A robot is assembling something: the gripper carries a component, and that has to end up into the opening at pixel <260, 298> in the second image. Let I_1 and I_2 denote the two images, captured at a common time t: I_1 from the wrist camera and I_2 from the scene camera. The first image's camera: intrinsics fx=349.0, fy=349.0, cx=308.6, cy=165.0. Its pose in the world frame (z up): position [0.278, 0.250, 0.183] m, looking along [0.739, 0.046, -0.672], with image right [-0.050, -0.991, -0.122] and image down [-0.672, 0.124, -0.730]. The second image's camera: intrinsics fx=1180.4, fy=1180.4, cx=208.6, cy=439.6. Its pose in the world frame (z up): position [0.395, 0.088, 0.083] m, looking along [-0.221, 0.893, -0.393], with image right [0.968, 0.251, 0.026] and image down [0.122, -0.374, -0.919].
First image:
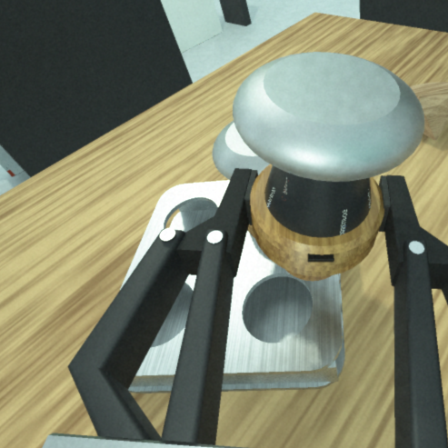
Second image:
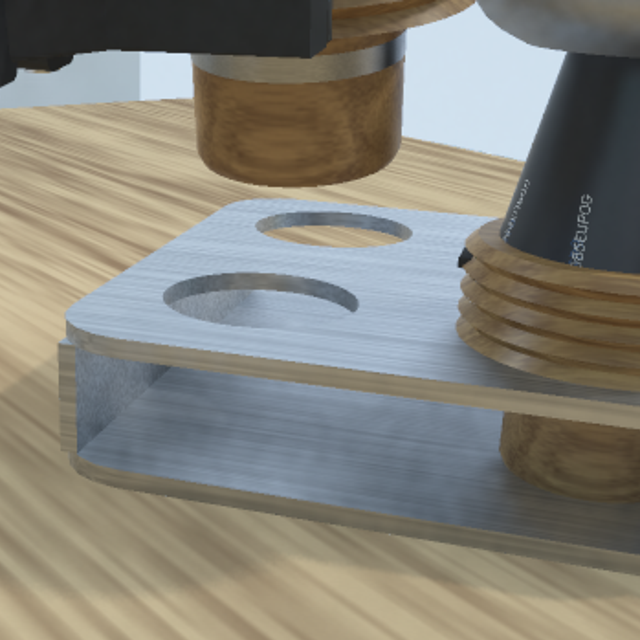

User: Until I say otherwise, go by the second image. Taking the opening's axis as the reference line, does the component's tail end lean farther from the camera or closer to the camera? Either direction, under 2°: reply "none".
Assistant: closer
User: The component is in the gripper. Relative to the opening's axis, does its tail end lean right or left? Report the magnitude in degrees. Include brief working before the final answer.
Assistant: Tip at [298, 152]
10 mm back along its center line: [297, 83]
If it were straight, that would be at [302, 81]
The difference has a component of 4.3 px left
At about 7.04 px/mm, that's 4.3 / 7.04 = 0.6 mm
Its tail end leans asin(0.6 / 10) = 3° that way, so its tip points right
=> left, 3°
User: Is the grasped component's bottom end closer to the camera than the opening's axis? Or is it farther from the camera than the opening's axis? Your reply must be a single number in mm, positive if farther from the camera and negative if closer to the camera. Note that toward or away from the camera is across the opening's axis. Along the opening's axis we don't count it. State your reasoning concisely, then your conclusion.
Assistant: The second image: tip at [298, 152], opening at [260, 298]
The first image: tip at [311, 250], opening at [277, 305]
Let g be the gap along the axis, d the offset away from the second image's camera, and s the offset to the right in the second image
s ≈ 4.8 mm
In the second image it looks 21.4 mm out along the axis: 0.96 g + 0.28 d = 21.4
In the first image it looks 21.9 mm across the axis (right is positive): -0.98 d + 0.18 s = 21.9
Solving: g = 28.6 mm, d = -21.5 mm
=> -21.5
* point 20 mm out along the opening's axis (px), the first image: [268, 284]
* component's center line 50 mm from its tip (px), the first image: [321, 168]
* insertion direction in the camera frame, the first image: [0.12, 0.73, 0.67]
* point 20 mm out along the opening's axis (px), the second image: [265, 181]
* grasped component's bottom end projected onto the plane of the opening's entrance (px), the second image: [288, 338]
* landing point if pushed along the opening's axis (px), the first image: [317, 283]
